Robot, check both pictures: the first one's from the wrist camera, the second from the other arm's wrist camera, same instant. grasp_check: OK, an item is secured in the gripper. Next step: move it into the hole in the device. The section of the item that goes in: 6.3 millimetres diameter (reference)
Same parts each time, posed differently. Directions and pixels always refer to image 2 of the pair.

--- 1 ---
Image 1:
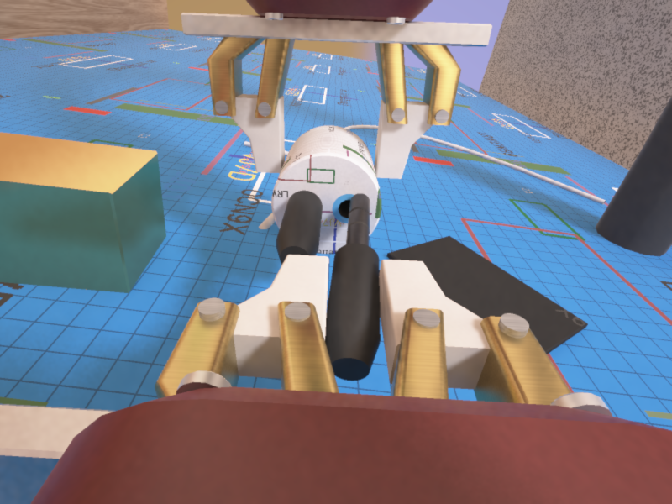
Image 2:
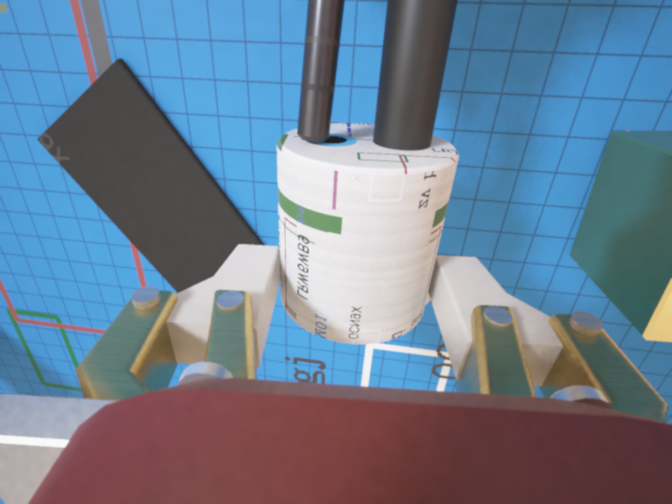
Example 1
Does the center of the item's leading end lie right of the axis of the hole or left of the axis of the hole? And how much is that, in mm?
Left, 4 mm
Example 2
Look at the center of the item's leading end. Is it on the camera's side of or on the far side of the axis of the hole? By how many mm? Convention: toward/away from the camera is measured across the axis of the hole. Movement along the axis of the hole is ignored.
Camera's side, 3 mm
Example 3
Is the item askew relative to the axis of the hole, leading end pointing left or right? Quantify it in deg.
Left, 4.2 degrees

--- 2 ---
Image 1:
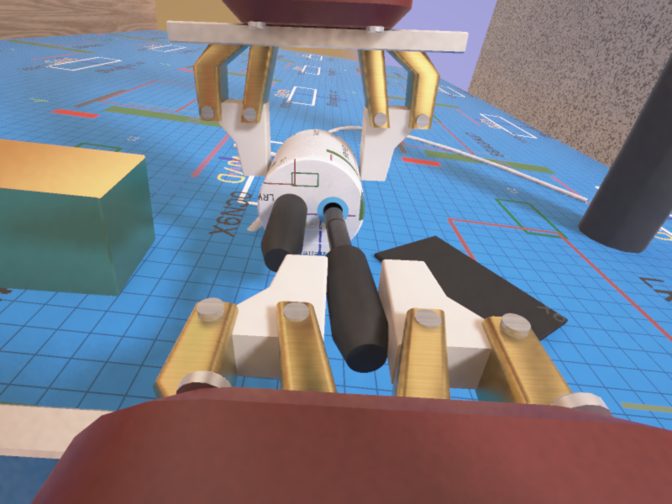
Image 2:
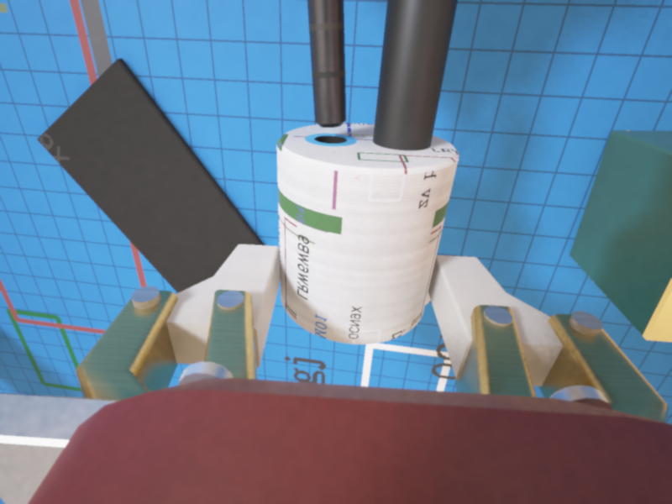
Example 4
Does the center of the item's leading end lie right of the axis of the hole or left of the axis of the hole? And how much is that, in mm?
0 mm
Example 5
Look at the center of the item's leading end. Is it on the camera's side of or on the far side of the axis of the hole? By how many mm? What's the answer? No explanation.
0 mm
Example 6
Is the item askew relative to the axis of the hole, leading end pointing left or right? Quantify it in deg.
Right, 5.3 degrees

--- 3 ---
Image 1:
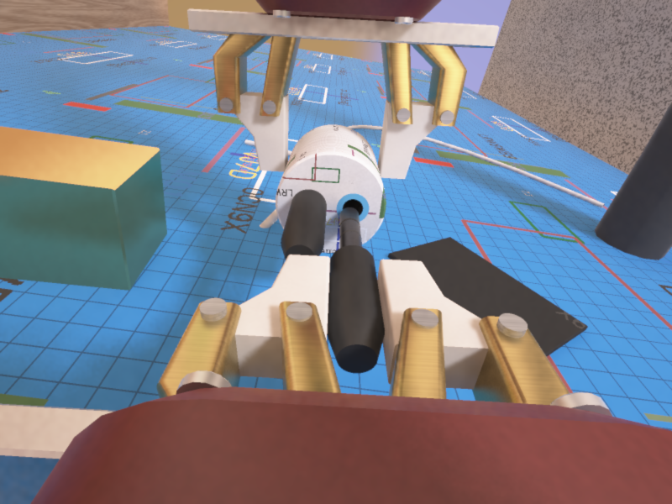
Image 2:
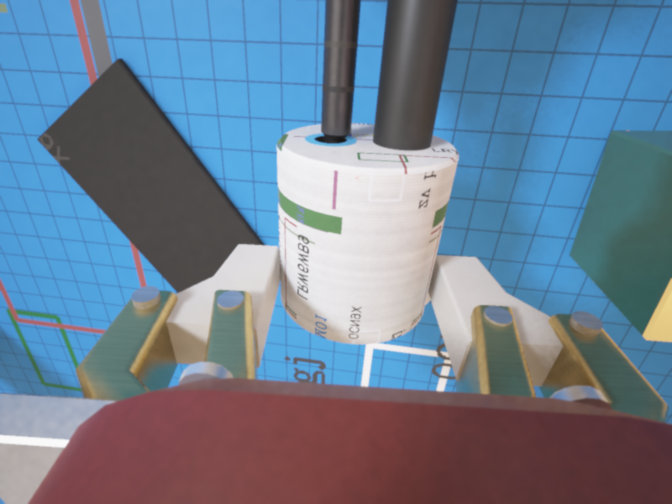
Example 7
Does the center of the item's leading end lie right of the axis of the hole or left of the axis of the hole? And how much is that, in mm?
Right, 1 mm
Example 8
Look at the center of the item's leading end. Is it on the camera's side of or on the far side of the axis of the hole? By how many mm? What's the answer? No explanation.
Far side, 2 mm
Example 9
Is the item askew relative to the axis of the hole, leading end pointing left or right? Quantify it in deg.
0.0 degrees

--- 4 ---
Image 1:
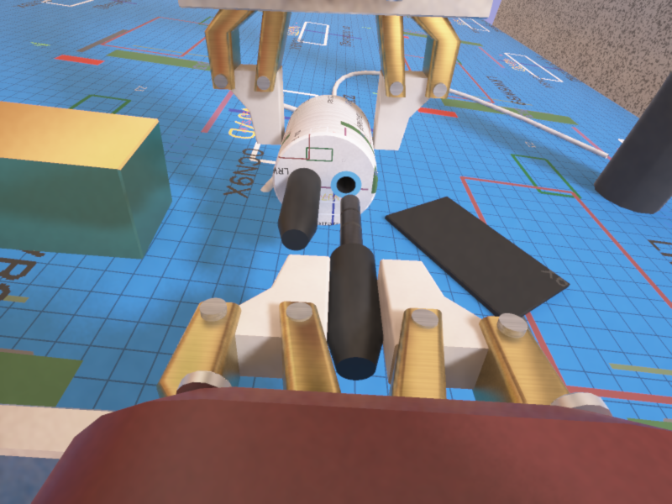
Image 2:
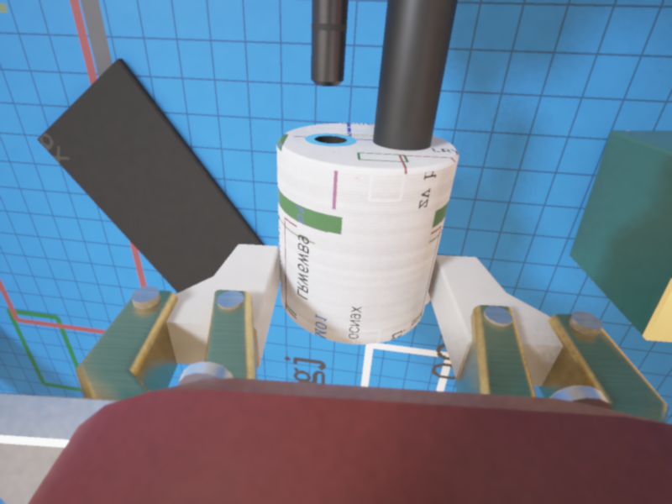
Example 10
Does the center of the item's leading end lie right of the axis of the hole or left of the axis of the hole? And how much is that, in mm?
Left, 1 mm
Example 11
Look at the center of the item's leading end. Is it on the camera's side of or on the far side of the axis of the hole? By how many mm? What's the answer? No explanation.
0 mm
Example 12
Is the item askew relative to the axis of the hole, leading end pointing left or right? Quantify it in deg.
Right, 0.2 degrees

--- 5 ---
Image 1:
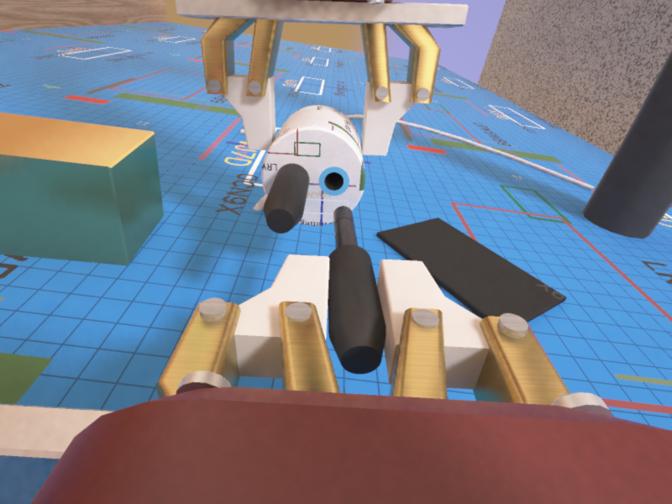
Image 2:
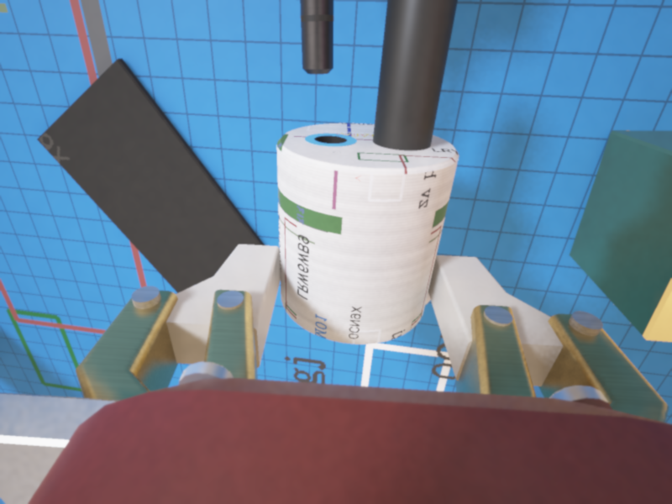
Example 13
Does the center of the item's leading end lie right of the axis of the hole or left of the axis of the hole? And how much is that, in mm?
Left, 3 mm
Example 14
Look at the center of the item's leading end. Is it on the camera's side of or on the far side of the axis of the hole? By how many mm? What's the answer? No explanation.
Far side, 7 mm
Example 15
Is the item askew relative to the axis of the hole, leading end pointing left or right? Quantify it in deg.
Right, 2.7 degrees
